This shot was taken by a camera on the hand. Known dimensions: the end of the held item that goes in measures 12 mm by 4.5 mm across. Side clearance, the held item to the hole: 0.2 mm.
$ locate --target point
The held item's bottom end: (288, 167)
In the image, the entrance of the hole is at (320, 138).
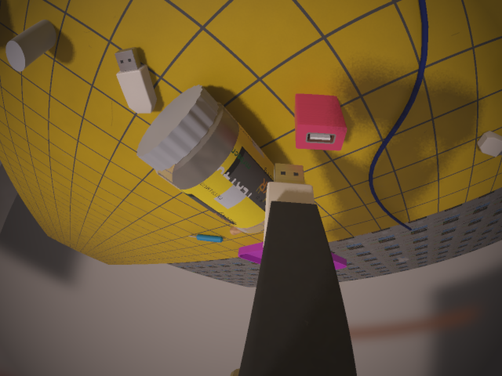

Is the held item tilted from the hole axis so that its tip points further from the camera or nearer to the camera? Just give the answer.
Further
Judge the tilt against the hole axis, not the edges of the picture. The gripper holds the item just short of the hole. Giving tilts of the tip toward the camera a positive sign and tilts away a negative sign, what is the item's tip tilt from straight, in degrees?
-6°
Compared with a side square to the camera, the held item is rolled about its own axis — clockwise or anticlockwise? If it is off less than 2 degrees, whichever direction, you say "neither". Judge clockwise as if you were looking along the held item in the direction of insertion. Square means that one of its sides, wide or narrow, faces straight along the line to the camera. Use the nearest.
Clockwise
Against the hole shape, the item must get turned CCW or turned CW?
CCW
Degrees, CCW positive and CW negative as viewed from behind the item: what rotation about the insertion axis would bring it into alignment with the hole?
6°
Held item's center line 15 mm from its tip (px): (289, 195)
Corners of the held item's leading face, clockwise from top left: (274, 162), (303, 165), (301, 172), (273, 170)
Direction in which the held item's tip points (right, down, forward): [0.09, -0.77, 0.64]
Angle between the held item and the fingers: 2 degrees
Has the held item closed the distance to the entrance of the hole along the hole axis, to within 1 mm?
No
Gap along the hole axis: 15.8 mm
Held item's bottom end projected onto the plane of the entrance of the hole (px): (288, 141)
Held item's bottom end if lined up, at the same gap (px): (324, 164)
